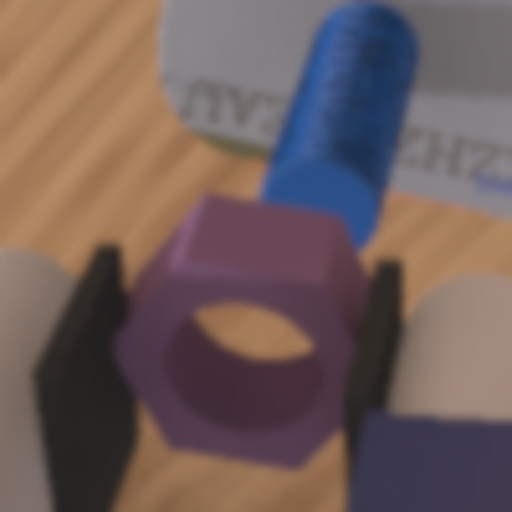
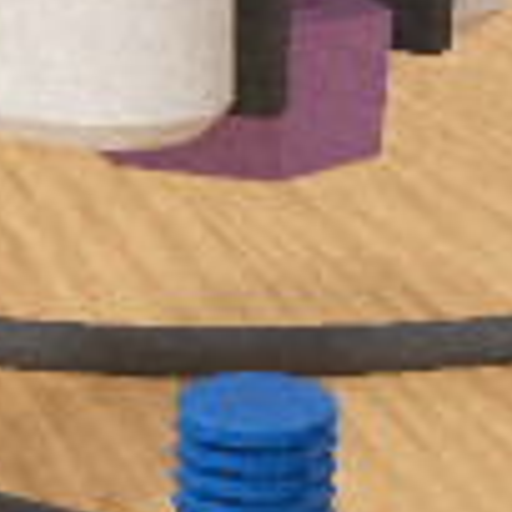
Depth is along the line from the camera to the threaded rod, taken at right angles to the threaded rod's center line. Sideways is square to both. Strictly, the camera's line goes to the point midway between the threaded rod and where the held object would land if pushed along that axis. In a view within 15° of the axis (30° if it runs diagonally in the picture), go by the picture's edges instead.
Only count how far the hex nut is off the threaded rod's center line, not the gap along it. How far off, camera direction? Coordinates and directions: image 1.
2 mm too close to the camera.

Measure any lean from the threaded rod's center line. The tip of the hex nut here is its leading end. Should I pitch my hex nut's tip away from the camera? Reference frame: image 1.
Yes.

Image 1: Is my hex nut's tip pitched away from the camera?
No.

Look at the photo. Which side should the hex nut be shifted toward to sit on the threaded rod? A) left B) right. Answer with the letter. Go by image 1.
B

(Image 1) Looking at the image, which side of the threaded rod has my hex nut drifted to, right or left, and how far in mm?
Left, 2 mm

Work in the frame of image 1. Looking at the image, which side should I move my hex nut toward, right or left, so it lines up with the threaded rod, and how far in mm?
Right, 2 mm
